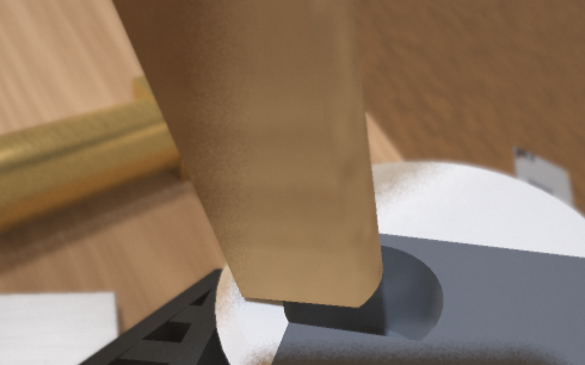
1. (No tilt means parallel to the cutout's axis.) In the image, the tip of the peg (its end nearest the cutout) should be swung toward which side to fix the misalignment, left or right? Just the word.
left
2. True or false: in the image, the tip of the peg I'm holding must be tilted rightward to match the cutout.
False
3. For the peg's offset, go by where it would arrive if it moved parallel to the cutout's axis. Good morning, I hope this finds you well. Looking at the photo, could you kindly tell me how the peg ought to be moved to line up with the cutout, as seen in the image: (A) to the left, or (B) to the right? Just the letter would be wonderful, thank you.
B
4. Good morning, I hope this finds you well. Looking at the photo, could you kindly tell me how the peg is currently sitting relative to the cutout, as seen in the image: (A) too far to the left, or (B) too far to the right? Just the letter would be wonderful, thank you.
A
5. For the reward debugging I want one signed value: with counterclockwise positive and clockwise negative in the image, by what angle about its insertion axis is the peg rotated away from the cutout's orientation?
-2°
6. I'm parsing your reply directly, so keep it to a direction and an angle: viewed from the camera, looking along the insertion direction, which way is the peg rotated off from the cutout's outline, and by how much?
clockwise 2°
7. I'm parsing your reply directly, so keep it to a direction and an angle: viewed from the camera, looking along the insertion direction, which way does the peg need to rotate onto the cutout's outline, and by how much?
counterclockwise 2°
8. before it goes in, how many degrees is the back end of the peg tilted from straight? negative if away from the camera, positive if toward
-2°
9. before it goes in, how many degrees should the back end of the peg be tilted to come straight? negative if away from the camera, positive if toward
+2°
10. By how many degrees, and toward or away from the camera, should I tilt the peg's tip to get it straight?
2 degrees, away from the camera.
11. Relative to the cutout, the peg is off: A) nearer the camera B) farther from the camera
B
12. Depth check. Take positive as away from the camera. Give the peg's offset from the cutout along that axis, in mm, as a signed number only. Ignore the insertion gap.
+2.2
